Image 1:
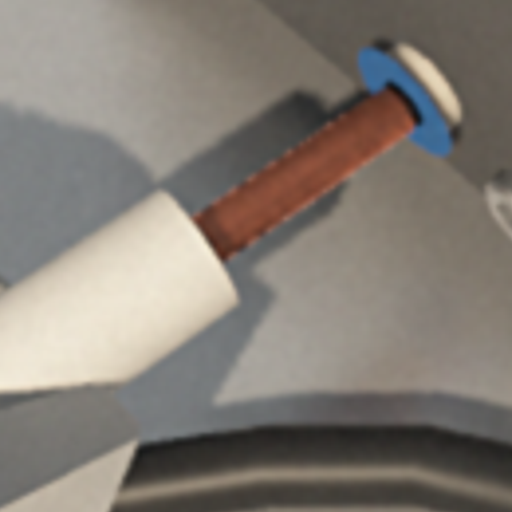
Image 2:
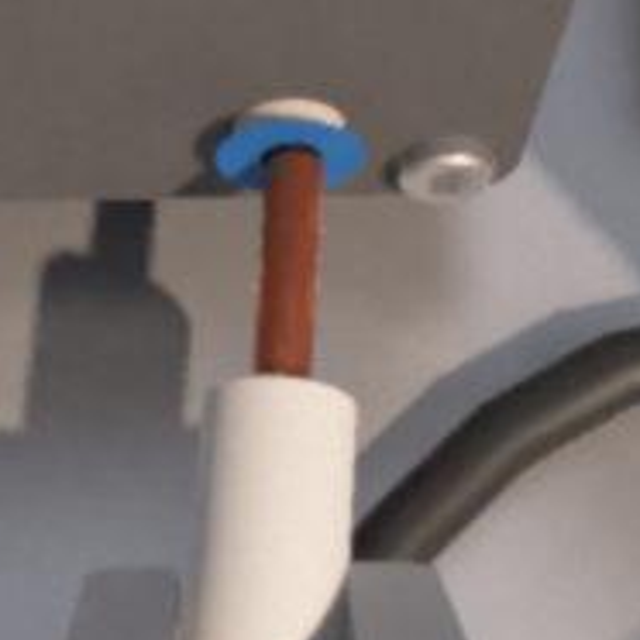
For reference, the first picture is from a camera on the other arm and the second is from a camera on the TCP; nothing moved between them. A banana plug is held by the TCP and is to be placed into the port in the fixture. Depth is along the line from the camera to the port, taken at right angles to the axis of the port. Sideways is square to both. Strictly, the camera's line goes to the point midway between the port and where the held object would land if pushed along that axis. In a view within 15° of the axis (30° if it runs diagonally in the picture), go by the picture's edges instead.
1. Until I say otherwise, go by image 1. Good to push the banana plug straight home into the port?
Not yet. Swing the banana plug's rear end 4° toward the bottom of the picture and 3° toward the viewer, pivoting on its leading end. Then push it straight in.
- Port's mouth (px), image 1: x=404, y=102
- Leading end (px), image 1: x=404, y=105
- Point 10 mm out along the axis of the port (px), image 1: x=300, y=186
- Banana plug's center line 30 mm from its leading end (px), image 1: x=44, y=352
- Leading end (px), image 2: x=295, y=158
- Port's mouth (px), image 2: x=290, y=157
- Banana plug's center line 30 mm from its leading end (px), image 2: x=267, y=585
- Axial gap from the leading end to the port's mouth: 0 mm
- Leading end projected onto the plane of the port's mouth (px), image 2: x=295, y=155
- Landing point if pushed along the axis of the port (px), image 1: x=407, y=102
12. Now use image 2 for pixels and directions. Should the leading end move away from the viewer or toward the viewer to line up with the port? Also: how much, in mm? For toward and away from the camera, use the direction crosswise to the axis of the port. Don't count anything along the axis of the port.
0 mm
